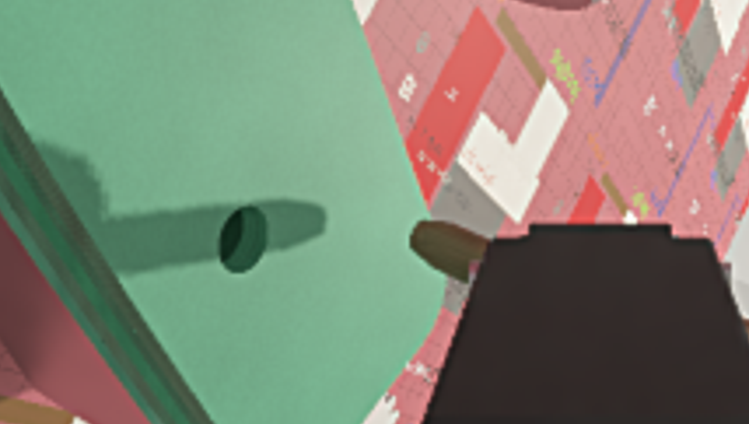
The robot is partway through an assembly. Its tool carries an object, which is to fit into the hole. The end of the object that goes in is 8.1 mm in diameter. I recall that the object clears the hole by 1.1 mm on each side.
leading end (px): (419, 235)
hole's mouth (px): (243, 239)
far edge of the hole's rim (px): (266, 246)
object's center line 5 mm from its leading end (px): (443, 245)
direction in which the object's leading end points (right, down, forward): [-0.85, -0.40, 0.34]
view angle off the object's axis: 59°
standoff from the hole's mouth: 9.8 mm
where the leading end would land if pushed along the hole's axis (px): (373, 221)
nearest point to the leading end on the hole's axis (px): (291, 255)

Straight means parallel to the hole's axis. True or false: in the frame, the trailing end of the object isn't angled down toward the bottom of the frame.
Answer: False

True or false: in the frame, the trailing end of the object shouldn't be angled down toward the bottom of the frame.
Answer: True

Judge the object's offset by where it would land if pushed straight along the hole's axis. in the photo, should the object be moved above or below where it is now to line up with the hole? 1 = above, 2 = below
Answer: 2

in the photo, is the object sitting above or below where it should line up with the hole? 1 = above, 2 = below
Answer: 1

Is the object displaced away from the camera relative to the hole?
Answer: Yes
